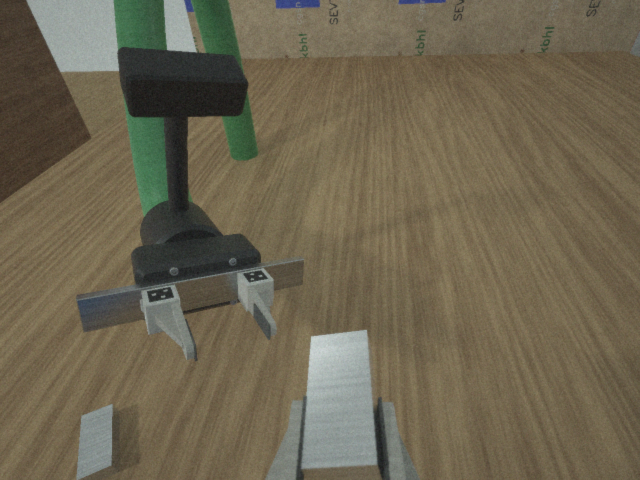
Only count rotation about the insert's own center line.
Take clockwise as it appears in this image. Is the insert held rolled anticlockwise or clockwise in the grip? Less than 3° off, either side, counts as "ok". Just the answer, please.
anticlockwise
